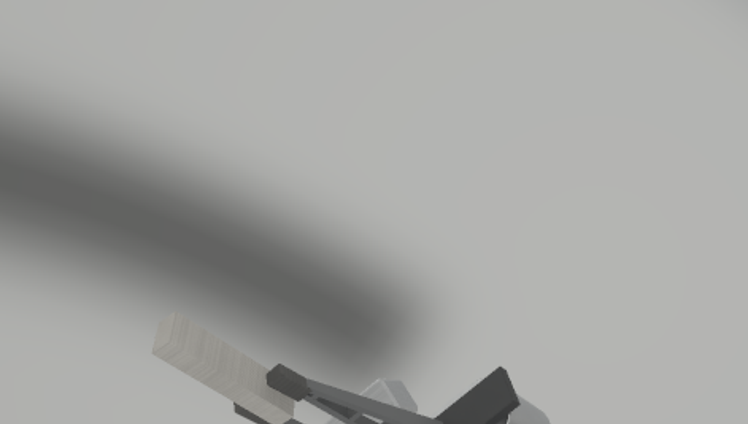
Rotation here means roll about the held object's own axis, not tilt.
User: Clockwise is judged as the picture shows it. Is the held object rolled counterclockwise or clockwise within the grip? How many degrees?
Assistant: 11° clockwise
